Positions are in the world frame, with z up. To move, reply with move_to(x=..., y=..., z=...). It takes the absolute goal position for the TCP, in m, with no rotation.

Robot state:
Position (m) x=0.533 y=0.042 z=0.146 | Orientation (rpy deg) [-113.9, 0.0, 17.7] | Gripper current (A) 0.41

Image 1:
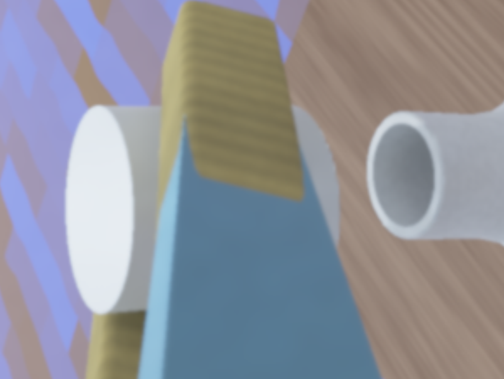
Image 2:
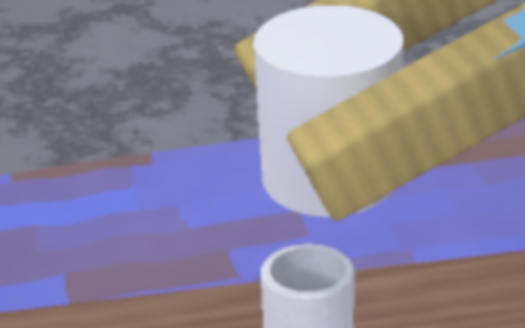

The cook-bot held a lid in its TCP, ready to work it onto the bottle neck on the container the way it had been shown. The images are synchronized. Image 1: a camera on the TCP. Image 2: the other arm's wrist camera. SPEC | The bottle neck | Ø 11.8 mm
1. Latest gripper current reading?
0.41 A
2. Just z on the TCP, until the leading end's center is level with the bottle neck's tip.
move_to(x=0.533, y=0.042, z=0.132)
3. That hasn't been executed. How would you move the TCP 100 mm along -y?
move_to(x=0.533, y=-0.058, z=0.146)
